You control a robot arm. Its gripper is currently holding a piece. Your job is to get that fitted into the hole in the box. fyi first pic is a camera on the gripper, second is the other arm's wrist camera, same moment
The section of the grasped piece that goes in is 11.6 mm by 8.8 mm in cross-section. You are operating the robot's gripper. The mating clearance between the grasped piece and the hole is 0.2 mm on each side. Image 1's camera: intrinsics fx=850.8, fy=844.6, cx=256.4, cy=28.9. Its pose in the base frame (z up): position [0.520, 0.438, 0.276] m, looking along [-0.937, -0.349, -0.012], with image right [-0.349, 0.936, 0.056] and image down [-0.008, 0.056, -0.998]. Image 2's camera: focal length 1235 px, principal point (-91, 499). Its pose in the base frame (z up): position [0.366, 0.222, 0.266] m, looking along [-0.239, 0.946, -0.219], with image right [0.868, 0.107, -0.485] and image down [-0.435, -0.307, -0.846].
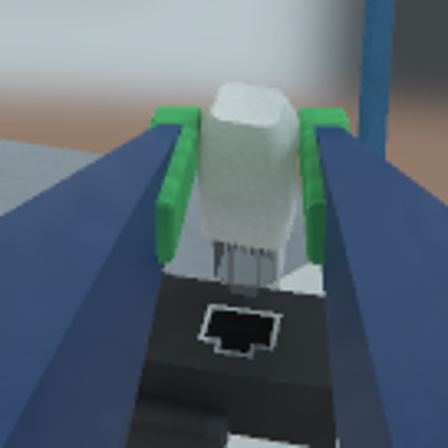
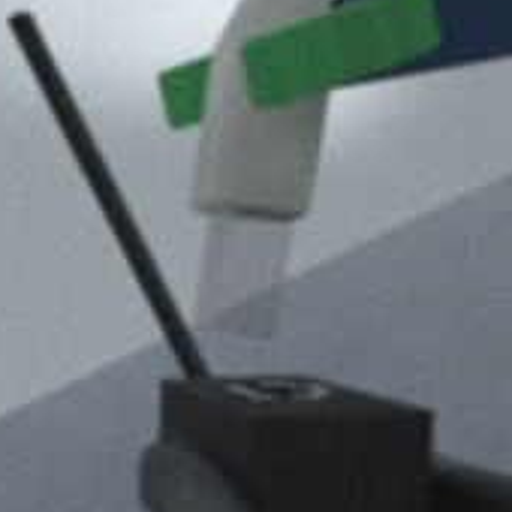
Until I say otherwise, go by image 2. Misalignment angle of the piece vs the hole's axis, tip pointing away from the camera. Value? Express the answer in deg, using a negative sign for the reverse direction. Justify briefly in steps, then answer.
If it were straight, the piece would be seen about 86° from end-on
It's seen about 90° from end-on
Its tail end leans 90 - 86 = 4° away from the camera, so its tip points toward the camera
Answer: -4

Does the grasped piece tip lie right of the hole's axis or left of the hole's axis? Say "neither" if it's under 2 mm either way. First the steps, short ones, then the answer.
Tip at (226, 331), hole at (274, 390)
Gap along the axis ≈ 7.8 mm
Pushed straight in, it lands at (225, 391)
Its miss has a component of 48.7 px left
Scale that way ≈ 7.92 px/mm
Offset = 48.7 / 7.92 = 6.1 mm
Answer: Left

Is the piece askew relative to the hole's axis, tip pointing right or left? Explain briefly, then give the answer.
Tip at (226, 331)
30 mm back along its center line: (266, 93)
If it were straight, that would be at (232, 89)
The difference has a component of 34.3 px right
At about 8.28 px/mm, that's 34.3 / 8.28 = 4.1 mm
Its tail end leans asin(4.1 / 30) = 8° that way, so its tip points left
Answer: Left
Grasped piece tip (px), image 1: (250, 271)
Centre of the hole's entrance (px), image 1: (240, 326)
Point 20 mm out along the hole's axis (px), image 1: (238, 244)
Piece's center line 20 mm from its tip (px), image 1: (249, 198)
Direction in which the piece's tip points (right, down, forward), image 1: [0.00, 0.80, 0.60]
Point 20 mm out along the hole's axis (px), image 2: (279, 234)
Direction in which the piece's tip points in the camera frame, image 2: [-0.13, 0.98, 0.16]
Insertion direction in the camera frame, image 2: [0.03, 0.98, 0.20]
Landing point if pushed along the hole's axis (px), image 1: (250, 302)
